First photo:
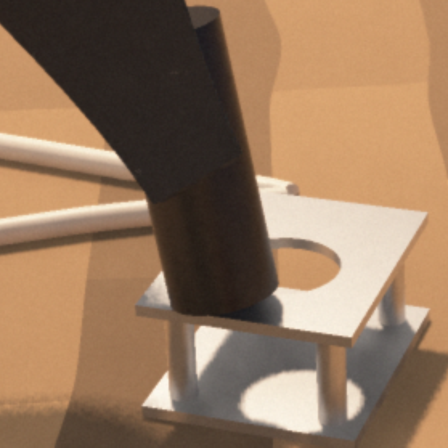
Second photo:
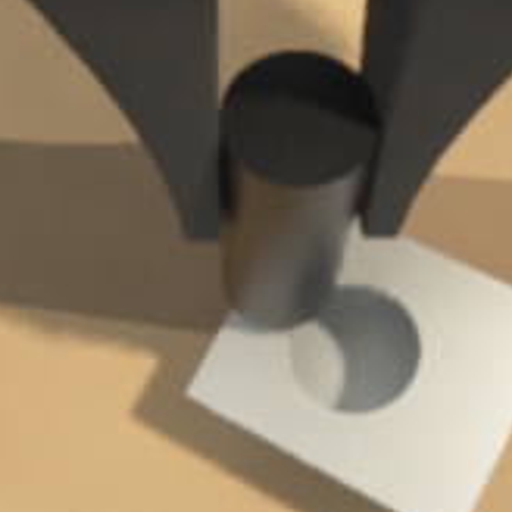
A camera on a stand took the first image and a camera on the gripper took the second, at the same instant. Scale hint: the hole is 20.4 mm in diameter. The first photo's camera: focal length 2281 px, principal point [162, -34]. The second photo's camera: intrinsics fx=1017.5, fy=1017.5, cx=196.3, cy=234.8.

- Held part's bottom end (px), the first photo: [224, 293]
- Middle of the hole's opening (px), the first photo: [282, 265]
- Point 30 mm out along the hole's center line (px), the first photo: [275, 106]
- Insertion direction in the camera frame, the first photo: [0.06, 0.93, 0.36]
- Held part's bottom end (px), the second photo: [279, 273]
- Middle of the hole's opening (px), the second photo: [353, 347]
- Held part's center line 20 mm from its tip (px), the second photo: [286, 218]
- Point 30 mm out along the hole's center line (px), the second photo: [342, 304]
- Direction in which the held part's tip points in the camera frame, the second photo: [0.02, 0.42, 0.91]
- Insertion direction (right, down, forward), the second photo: [0.19, 0.28, 0.94]
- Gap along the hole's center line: 2.1 mm
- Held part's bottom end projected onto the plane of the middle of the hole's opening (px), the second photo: [280, 277]
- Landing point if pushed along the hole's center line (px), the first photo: [225, 304]

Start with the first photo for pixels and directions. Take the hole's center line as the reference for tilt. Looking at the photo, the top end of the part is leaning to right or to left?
left

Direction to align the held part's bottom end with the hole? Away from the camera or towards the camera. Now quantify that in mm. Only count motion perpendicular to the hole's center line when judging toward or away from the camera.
12.6 mm away

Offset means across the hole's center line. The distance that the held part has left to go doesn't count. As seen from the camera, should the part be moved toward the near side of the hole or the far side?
far

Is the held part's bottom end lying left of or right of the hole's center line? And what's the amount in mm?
9.9 mm left

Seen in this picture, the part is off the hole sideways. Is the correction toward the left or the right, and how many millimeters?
Toward the right, 9.9 mm

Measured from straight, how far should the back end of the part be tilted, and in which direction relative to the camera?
8°, toward the camera

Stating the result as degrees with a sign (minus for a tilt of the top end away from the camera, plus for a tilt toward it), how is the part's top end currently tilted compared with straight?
-8°

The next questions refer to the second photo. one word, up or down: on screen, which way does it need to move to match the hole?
down

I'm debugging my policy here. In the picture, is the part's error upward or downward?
Upward

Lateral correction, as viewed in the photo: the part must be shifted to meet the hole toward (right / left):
Right

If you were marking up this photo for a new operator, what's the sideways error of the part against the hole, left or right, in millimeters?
Left, 11.0 mm
